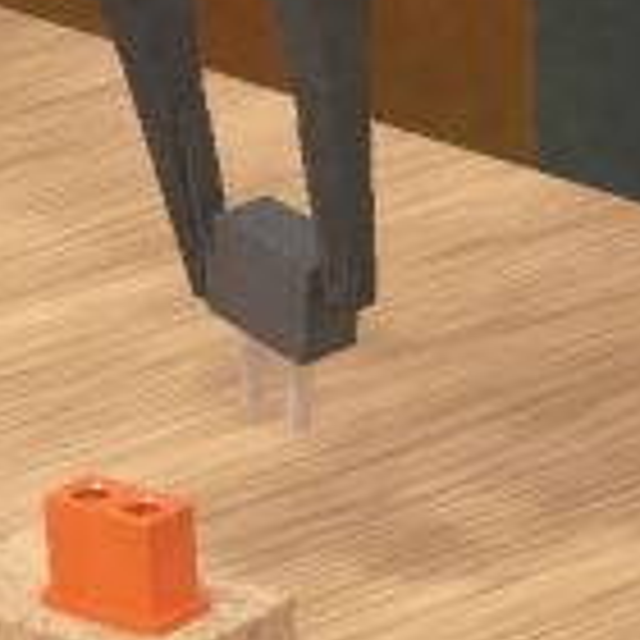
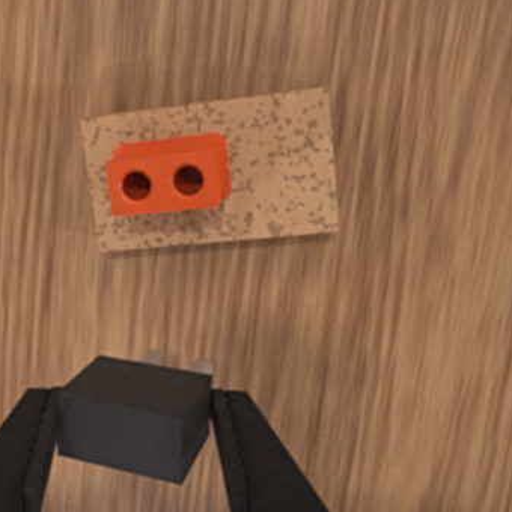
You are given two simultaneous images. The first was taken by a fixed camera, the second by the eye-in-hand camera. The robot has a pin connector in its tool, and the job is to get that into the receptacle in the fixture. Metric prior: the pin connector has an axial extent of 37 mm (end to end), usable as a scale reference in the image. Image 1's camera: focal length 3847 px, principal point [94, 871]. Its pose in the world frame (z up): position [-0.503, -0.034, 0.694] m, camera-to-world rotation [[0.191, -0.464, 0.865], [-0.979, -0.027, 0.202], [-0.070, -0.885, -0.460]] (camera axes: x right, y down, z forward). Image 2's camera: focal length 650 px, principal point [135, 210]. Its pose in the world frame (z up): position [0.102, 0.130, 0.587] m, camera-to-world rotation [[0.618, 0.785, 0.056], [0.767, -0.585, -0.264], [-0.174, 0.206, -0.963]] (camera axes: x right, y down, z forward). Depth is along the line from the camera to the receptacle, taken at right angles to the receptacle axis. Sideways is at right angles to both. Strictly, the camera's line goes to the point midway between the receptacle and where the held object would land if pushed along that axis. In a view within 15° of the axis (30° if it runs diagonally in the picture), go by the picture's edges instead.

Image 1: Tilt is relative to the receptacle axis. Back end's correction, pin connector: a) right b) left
b

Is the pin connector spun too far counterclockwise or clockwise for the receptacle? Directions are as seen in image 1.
Clockwise

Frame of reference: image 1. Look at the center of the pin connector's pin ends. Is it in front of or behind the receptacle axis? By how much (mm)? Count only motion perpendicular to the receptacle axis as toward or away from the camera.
31 mm behind

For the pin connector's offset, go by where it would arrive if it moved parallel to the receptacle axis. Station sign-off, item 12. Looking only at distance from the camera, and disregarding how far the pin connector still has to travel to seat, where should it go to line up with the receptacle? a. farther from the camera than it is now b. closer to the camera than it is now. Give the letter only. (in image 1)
b

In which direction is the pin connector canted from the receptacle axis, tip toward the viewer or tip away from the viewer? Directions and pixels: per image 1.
Away

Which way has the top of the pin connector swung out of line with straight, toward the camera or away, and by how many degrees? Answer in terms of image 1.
Toward the camera, 10°

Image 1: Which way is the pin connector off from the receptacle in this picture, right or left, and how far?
Right, 29 mm
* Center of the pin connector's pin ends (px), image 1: [275, 411]
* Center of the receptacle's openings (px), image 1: [117, 499]
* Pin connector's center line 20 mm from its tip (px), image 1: [282, 313]
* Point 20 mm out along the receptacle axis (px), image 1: [109, 391]
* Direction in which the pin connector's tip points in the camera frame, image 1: [-0.03, 0.80, 0.60]
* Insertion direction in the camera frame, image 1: [0.07, 0.89, 0.46]
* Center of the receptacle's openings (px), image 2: [161, 184]
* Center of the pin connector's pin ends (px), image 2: [178, 362]
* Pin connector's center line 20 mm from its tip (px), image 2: [148, 399]
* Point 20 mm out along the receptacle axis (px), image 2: [147, 201]
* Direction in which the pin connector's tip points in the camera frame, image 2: [0.36, -0.16, 0.92]
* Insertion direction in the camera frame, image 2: [0.17, -0.21, 0.96]
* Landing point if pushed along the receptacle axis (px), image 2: [179, 357]
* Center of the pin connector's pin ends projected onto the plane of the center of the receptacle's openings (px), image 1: [276, 425]

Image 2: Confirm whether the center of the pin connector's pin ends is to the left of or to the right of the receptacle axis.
Right

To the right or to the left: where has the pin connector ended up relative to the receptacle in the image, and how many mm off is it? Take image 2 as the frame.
To the right, 19 mm

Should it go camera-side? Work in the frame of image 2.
Yes.
